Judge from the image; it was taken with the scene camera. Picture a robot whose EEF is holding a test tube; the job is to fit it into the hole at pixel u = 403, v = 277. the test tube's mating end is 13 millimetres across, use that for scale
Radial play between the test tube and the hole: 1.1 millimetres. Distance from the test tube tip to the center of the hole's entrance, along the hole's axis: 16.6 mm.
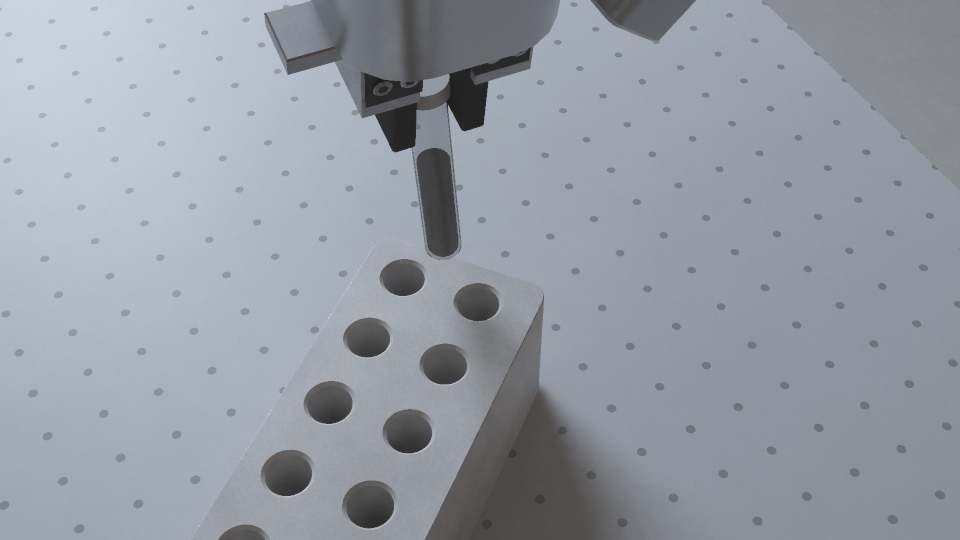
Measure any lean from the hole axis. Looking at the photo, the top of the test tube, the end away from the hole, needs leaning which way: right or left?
right
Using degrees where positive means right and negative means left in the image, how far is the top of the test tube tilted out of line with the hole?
-2.9°
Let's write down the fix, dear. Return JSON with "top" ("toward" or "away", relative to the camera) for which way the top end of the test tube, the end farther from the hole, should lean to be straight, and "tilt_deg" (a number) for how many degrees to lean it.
{"top": "away", "tilt_deg": 1.7}
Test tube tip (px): (443, 247)
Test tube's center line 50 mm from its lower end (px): (432, 150)
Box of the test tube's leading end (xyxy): [427, 234, 459, 260]
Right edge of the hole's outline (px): (424, 276)
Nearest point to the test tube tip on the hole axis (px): (401, 248)
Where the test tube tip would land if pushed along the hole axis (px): (444, 276)
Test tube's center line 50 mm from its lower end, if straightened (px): (439, 146)
